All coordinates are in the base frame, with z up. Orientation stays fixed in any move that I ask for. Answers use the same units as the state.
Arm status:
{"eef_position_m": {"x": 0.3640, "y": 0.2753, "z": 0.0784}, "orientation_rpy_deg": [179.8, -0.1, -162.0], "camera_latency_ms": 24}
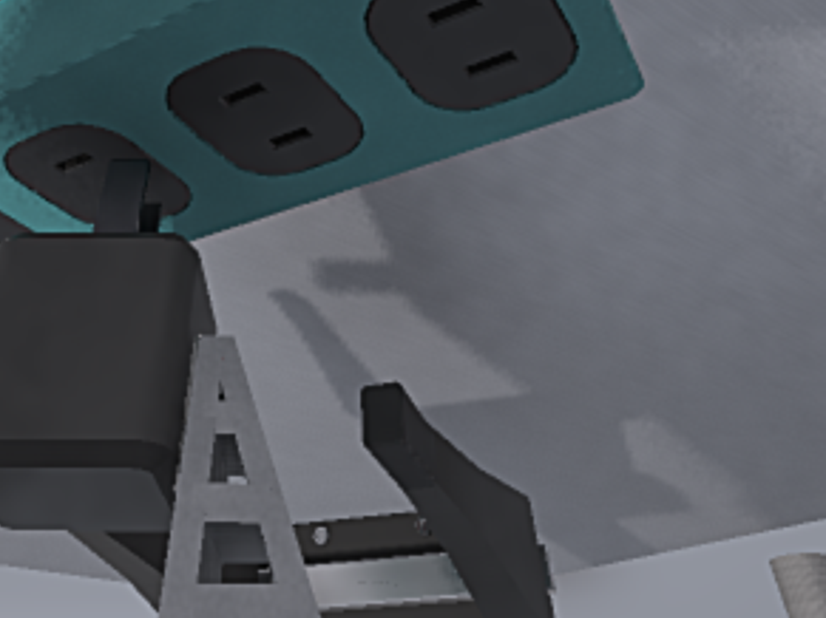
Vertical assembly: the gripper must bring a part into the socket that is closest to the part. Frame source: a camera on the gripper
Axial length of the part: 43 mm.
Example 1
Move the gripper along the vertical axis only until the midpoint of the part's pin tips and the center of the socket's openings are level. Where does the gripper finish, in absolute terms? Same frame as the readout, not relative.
{"x": 0.3640, "y": 0.2753, "z": 0.0753}
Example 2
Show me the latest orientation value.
[179.8, -0.1, -162.0]
